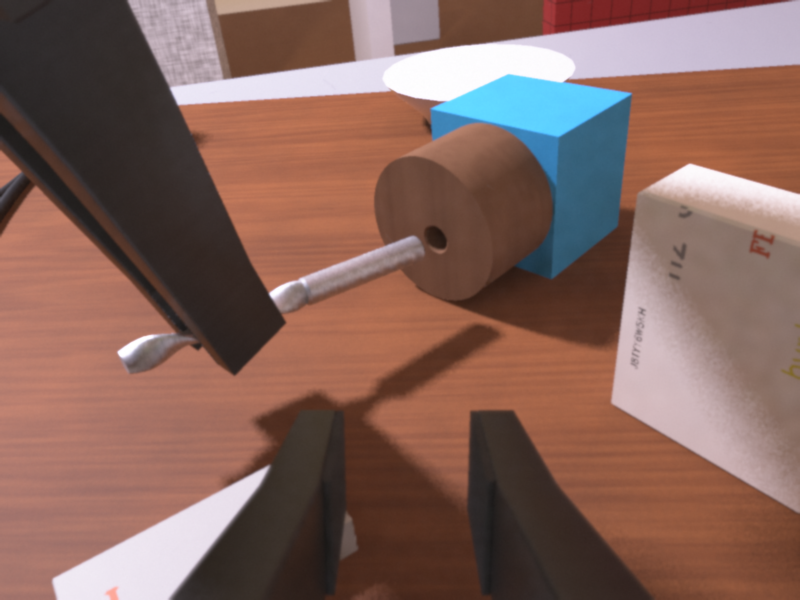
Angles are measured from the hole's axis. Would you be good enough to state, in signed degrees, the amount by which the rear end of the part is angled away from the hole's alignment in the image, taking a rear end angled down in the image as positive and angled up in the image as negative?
-9°
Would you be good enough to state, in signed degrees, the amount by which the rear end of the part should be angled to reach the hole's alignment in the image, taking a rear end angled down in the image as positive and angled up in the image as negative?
+9°
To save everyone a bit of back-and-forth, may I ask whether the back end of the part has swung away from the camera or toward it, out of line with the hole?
Away
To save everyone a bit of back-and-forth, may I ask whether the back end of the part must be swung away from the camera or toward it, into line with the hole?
Toward
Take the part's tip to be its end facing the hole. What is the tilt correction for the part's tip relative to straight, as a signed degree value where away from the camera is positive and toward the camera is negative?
+6°
